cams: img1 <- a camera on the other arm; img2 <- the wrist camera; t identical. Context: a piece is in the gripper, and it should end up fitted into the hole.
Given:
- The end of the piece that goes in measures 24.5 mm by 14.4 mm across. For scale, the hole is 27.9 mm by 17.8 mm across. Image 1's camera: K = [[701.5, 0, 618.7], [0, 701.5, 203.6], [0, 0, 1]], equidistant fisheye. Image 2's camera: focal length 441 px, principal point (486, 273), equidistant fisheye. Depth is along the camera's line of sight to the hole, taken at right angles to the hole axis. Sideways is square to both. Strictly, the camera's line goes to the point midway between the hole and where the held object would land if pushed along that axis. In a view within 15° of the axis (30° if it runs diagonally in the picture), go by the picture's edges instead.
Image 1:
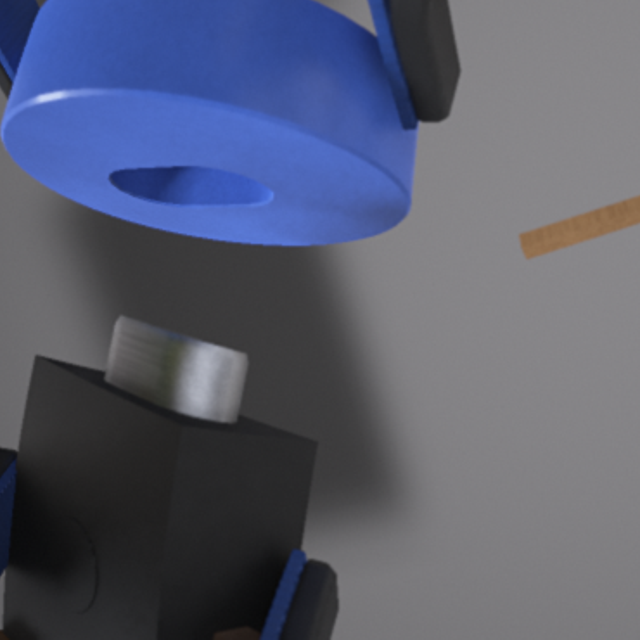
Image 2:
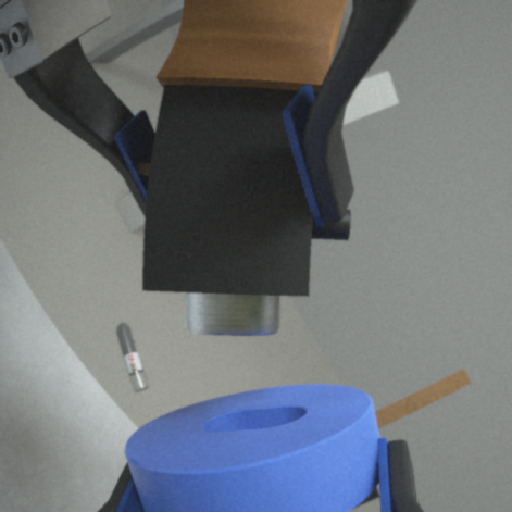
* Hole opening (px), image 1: (188, 189)
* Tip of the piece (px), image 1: (181, 334)
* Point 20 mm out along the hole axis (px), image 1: (169, 320)
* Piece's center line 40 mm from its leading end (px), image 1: (140, 592)
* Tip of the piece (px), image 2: (232, 331)
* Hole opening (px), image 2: (253, 418)
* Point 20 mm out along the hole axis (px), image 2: (236, 338)
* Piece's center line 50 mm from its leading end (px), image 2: (245, 129)
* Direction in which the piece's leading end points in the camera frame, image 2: [-0.03, 1.00, 0.00]
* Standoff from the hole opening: 21.7 mm
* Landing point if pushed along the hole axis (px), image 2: (249, 416)
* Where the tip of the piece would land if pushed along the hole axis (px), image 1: (200, 191)

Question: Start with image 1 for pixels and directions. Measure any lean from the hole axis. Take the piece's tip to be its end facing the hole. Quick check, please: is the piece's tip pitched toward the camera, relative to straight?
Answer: Yes

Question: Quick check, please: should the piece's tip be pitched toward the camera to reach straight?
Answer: No

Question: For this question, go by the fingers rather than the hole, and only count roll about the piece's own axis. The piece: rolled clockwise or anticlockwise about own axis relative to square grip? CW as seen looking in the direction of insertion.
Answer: Anticlockwise

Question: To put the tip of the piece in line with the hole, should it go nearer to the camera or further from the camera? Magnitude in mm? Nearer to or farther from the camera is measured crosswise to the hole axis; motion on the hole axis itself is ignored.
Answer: Nearer, 0.2 mm

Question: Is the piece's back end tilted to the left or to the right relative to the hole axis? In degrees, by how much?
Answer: Left, 8°

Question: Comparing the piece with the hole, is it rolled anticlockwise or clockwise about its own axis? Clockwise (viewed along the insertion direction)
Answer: Anticlockwise

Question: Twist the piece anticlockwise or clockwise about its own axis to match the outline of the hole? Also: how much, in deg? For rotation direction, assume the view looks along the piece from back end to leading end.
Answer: Clockwise, 13°

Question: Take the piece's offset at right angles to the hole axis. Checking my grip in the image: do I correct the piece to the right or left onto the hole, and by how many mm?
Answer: Left, 2.0 mm

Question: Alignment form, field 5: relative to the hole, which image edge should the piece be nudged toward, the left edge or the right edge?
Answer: Left edge
